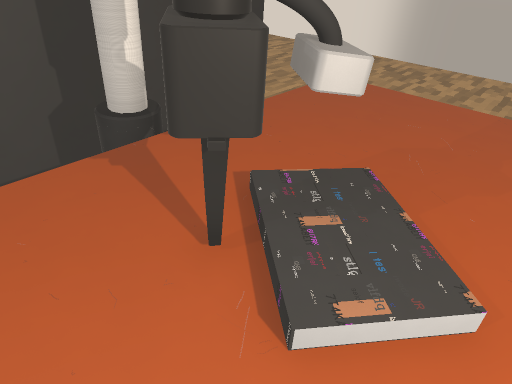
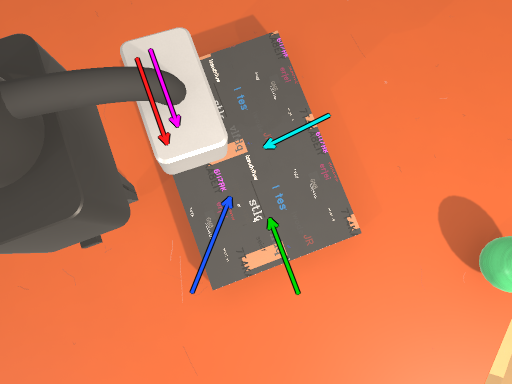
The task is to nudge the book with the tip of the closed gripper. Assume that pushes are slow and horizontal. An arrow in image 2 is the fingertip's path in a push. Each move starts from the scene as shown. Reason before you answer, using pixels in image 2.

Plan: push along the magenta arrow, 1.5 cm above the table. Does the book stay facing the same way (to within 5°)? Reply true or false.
Center of mass: (247, 156)
Path: (150, 50) to (177, 125)
Looking along the push, its line passes 4.7 cm right of the center of mass.
Pushing on the right turns it counterclockwise.
Answer: false

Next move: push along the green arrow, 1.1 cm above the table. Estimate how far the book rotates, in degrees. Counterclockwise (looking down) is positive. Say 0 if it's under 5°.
Center of mass: (247, 156)
Path: (298, 293) to (270, 219)
Looking along the push, its line passes 0.1 cm left of the center of mass.
That leaves almost no lever to turn it.
Answer: 0
